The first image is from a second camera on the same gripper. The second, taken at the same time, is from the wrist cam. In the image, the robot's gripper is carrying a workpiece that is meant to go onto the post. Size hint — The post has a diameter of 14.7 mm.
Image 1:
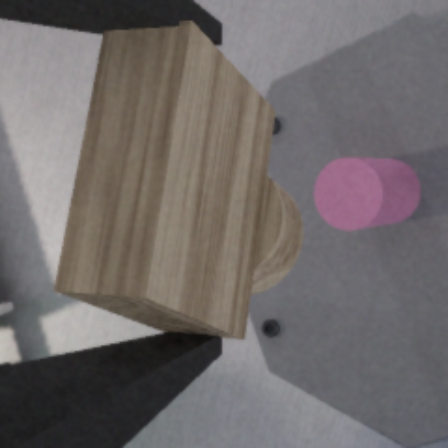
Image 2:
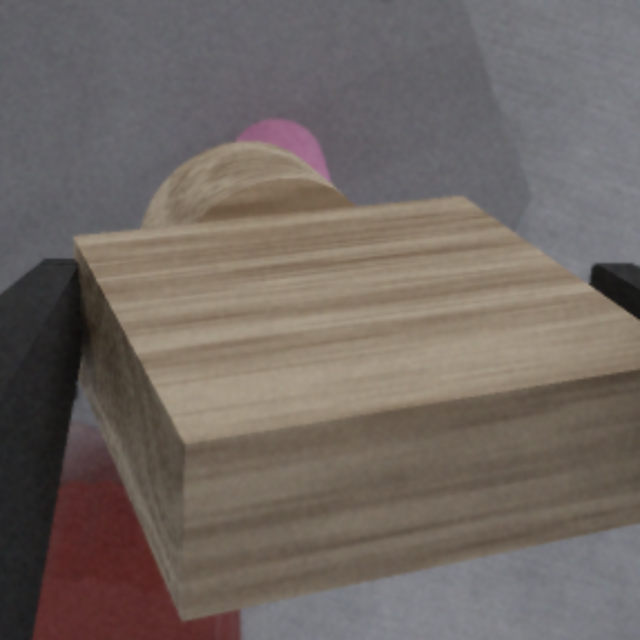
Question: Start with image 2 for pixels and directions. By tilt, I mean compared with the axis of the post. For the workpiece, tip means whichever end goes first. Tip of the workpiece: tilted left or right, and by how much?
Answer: Left by 18°
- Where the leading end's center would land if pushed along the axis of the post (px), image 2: [232, 160]
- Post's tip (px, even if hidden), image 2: [285, 224]
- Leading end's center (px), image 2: [236, 237]
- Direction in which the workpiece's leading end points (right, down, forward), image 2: [-0.32, -0.36, 0.88]

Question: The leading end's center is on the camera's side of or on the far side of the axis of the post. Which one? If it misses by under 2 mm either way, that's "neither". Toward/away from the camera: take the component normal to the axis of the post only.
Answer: Camera's side
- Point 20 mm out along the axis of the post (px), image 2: [295, 283]
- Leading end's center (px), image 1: [246, 236]
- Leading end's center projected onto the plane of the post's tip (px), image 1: [307, 227]

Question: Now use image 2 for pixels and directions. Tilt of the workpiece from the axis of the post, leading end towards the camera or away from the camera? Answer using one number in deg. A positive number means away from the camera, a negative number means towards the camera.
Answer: -6
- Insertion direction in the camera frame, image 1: [0.42, 0.00, 0.91]
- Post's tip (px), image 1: [347, 193]
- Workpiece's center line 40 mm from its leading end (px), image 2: [411, 440]

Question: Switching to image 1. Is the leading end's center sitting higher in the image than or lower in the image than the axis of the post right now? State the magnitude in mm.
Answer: Lower, 6.0 mm
